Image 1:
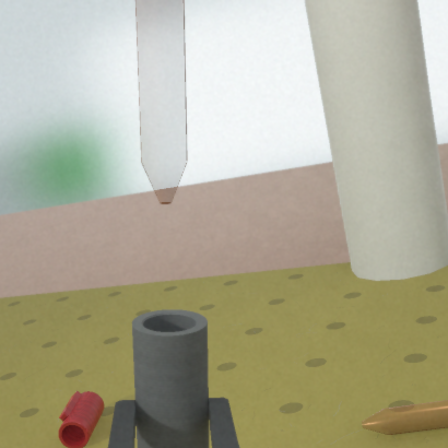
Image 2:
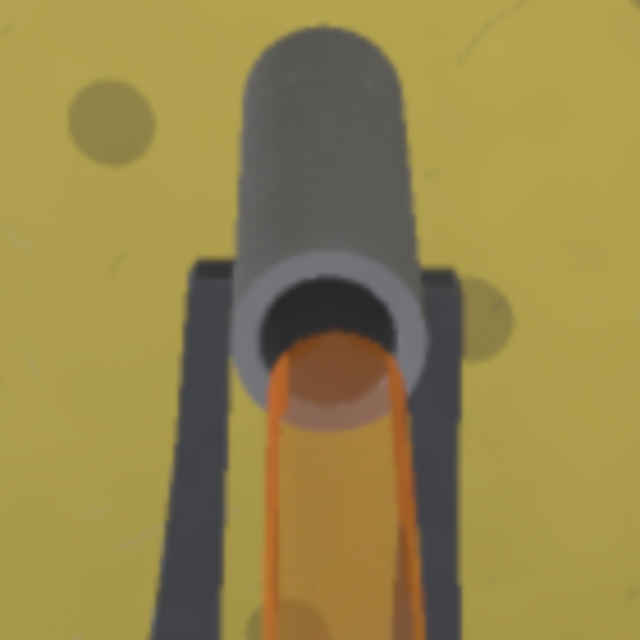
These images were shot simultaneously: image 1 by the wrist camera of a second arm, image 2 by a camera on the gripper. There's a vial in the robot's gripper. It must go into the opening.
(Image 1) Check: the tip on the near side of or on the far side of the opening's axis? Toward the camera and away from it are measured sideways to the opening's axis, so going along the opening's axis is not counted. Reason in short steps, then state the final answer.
Image 1: tip at (165, 203), opening at (169, 322)
Image 2: tip at (335, 349), opening at (328, 342)
Let g be the gap along the axis, d the offset away from image 1's camera, and s the offset to the right in image 1
s ≈ -0.1 mm
In image 1 it looks 24.0 mm out along the axis: 0.94 g + 0.35 d = 24.0
In image 2 it looks 0.5 mm out along the axis: 0.38 g - 0.92 d + 0.06 s = 0.5
Solving: g = 22.3 mm, d = 8.7 mm
Answer: far side

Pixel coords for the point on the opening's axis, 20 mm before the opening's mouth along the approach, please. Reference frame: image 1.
(166, 224)

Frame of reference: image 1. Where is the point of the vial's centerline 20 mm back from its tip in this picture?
(162, 102)

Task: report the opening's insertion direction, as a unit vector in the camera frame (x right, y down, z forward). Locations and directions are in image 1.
[0.03, 0.96, 0.27]

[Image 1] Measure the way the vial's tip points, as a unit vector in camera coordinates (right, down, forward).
[0.03, 0.96, 0.27]

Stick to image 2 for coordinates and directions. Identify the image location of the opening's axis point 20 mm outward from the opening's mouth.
(331, 448)

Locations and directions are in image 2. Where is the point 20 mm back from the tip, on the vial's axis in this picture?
(338, 467)

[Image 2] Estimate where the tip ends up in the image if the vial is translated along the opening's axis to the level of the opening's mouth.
(332, 237)

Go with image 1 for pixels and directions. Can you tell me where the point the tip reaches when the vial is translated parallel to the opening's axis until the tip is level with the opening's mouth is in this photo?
(168, 307)
